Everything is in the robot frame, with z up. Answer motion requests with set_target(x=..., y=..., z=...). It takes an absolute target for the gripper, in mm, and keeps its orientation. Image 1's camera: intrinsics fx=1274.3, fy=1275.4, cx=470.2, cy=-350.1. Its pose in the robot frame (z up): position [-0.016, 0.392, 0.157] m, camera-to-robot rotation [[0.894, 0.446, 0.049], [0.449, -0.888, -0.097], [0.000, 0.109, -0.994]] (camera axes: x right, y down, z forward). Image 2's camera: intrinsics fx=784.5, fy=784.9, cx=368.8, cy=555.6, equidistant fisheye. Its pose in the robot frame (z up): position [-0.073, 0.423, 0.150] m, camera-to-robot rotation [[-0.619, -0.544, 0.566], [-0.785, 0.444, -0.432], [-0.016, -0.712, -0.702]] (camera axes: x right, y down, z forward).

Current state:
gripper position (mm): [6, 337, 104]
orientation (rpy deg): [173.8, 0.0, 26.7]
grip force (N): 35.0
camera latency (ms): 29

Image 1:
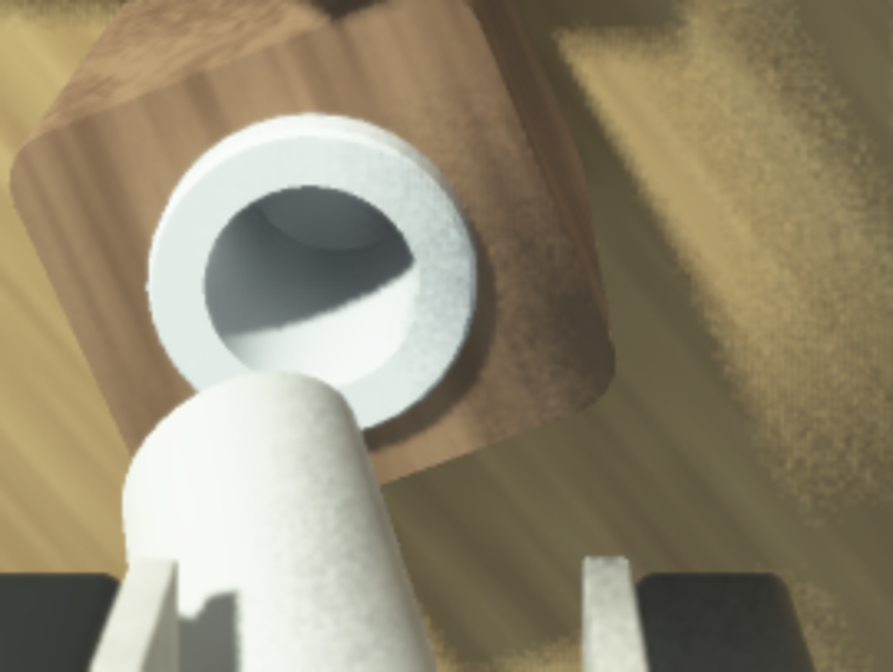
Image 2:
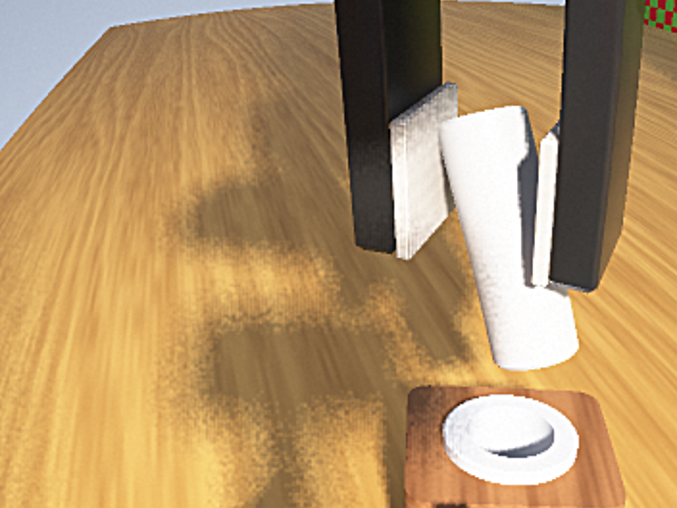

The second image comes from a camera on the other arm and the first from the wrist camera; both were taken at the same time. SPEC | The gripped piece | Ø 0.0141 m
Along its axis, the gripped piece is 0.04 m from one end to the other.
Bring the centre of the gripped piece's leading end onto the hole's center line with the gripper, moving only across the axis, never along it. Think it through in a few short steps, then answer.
Now at [6, 337, 104]
Move by [1, 3, 0]
x: 6 + 1 = 7
y: 337 + 3 = 340
z: 104 + 0 = 104
Answer: set_target(x=7, y=340, z=104)
